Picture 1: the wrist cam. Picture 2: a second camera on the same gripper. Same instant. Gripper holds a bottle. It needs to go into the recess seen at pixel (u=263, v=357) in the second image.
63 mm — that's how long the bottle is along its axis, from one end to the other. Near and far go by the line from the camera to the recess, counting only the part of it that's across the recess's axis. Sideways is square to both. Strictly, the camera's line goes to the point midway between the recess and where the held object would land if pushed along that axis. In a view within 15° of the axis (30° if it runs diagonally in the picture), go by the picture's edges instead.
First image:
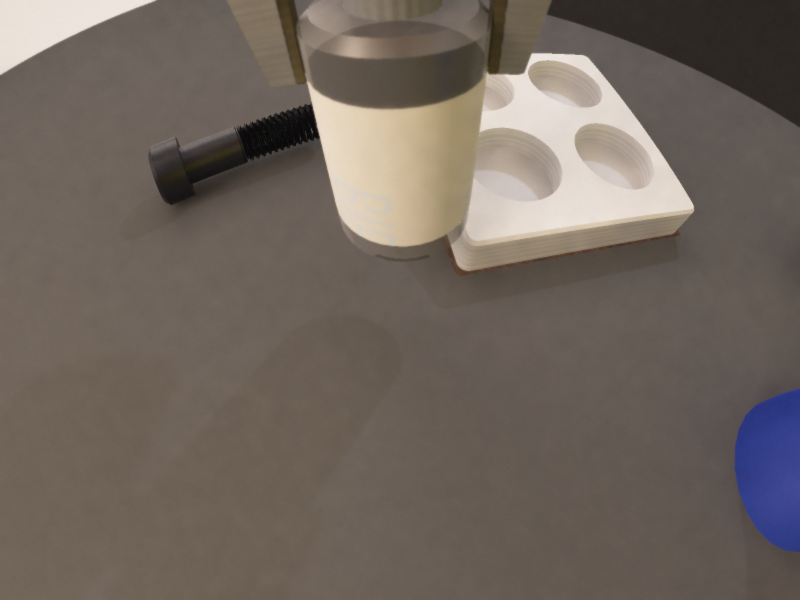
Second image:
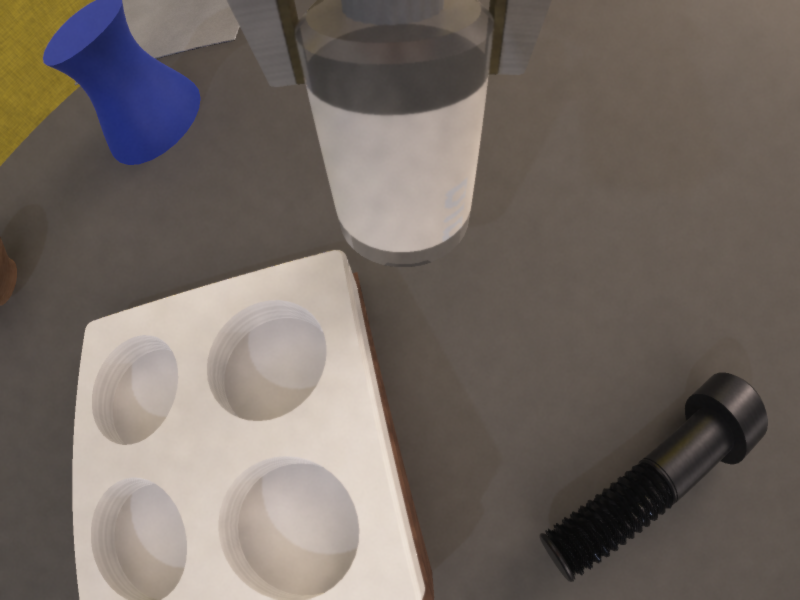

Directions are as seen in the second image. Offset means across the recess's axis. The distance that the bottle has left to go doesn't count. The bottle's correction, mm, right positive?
-42.5 mm
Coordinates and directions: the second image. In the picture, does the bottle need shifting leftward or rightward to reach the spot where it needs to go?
It needs shifting leftward.
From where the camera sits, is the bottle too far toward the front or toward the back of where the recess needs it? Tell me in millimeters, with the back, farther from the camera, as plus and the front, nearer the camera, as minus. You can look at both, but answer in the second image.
+11.7 mm
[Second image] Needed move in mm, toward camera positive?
11.7 mm
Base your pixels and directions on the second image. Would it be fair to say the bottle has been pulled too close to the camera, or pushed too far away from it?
pushed
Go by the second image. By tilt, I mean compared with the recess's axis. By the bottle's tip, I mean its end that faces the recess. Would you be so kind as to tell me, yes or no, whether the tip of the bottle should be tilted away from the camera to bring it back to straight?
No
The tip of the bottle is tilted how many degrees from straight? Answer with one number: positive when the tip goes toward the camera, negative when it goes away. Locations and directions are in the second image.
-4°
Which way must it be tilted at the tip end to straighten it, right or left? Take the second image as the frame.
right
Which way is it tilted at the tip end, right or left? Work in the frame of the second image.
left
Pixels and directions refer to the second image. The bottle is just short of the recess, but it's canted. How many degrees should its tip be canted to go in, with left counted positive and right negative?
-2°
